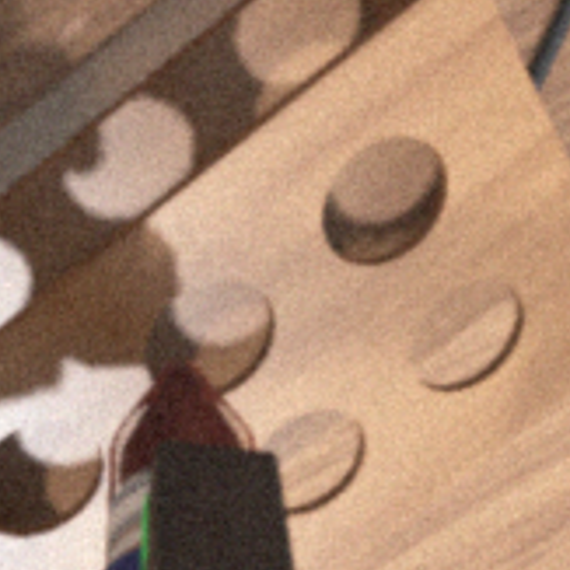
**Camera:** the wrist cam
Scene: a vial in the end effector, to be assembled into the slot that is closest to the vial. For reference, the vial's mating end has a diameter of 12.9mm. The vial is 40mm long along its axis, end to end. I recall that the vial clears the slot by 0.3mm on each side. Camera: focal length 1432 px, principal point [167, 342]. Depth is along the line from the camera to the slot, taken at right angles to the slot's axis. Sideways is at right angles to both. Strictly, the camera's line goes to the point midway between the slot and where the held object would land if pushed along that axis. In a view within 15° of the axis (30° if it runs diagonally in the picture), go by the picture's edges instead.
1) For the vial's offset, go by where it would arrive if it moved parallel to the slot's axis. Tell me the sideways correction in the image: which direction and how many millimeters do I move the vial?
Right, 3.9 mm

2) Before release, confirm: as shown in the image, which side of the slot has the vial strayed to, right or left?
Left

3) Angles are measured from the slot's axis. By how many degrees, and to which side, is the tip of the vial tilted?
21° to the right
